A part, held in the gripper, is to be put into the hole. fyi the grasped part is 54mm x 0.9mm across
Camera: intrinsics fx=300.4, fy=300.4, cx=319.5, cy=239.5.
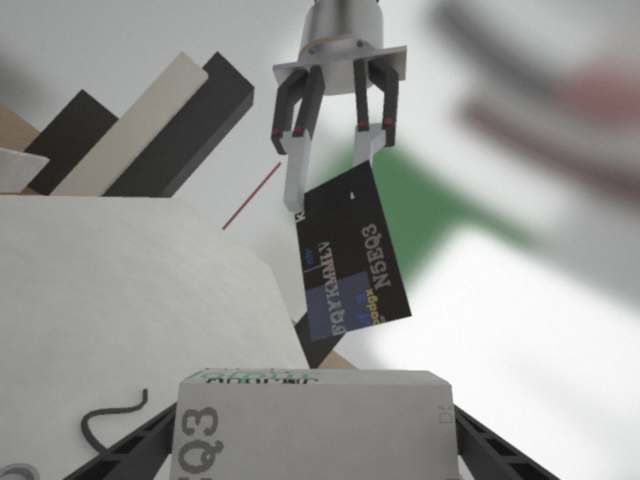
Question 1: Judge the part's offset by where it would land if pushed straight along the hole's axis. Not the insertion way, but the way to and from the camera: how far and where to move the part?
27.3 mm closer to the camera
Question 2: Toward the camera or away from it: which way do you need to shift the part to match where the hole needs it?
Toward
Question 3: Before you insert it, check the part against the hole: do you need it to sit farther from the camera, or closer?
Closer
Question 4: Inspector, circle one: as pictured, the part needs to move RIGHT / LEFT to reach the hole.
Left
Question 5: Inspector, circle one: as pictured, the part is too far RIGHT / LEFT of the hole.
Right
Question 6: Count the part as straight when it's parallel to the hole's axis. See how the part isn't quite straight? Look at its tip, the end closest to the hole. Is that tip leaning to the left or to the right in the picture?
Right
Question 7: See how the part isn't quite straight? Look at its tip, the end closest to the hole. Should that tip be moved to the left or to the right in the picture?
Left
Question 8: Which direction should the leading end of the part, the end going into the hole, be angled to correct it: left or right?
left
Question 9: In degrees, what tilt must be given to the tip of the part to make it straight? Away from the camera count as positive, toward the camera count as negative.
+11°
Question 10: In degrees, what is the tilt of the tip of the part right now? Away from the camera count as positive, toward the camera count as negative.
-11°
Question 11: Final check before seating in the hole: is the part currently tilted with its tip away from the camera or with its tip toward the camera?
It is tilted with its tip 11° toward the camera.
